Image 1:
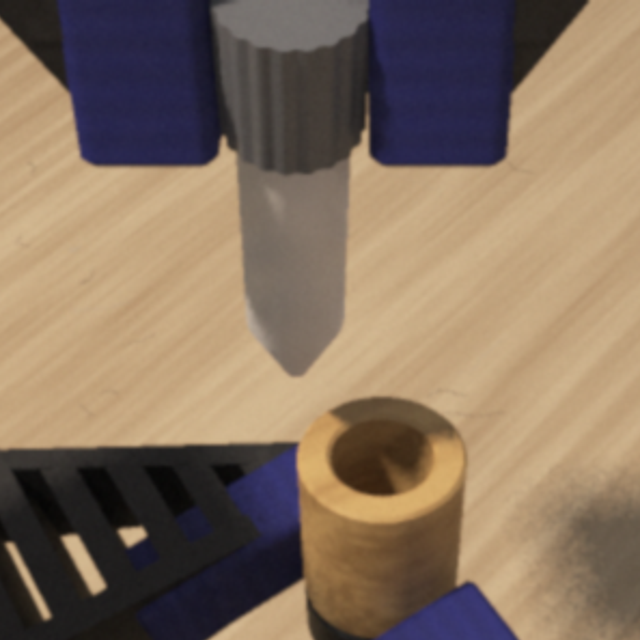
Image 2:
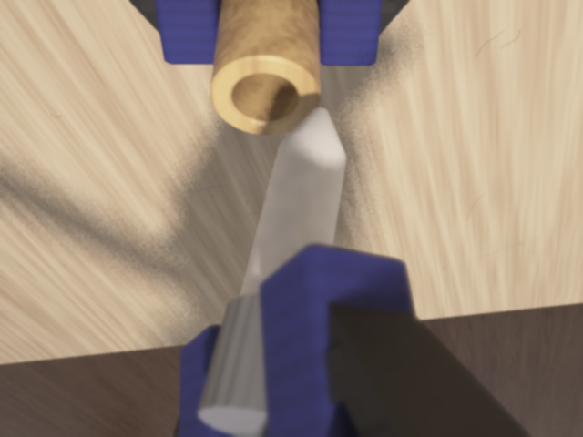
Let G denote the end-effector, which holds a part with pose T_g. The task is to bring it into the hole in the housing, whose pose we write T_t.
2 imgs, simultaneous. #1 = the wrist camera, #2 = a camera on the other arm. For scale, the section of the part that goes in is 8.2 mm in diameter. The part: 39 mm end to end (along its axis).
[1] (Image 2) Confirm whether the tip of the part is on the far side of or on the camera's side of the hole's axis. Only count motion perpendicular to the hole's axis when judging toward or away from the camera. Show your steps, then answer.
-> Image 2: leading end at (320, 113), hole at (265, 100)
Image 1: leading end at (296, 368), hole at (382, 454)
Let g be the gap along the axis, d the offset away from image 2's camera, and s the offset to the right in image 2
s ≈ 7.5 mm
In image 2 it looks 1.2 mm out along the axis: 0.72 g + 0.7 d - 0.05 s = 1.2
In image 1 it looks -7.7 mm across the axis (right is positive): 0.87 d - 0.5 s = -7.7
Solving: g = 6.6 mm, d = -4.5 mm
So: Camera's side
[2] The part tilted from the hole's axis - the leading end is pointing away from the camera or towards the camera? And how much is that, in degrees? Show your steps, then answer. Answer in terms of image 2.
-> If it were straight, the part would be seen about 47° from end-on
It's seen about 44° from end-on
Its tail end leans 47 - 44 = 3° towards the camera, so its leading end points away from the camera
So: Away, 3 degrees
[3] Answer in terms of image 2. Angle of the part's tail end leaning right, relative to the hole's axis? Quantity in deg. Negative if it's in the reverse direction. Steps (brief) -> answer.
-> Leading end at (320, 113)
30 mm back along its center line: (275, 330)
If it were straight, that would be at (324, 340)
The difference has a component of 49.9 px left
At about 10.27 px/mm, that's 49.9 / 10.27 = 4.9 mm
Its tail end leans asin(4.9 / 30) = 9° that way, so its leading end points right
So: -9
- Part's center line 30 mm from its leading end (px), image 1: (292, 107)
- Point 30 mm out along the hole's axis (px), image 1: (386, 176)
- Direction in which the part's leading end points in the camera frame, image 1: [-0.05, 0.50, 0.86]
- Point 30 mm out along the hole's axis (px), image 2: (254, 297)
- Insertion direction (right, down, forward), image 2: [0.02, -0.84, 0.54]
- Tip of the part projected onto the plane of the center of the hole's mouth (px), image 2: (320, 76)
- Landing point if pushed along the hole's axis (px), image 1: (299, 419)
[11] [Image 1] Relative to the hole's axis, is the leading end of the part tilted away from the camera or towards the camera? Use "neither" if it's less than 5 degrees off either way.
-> Away
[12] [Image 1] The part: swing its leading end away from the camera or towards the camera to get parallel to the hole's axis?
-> Towards
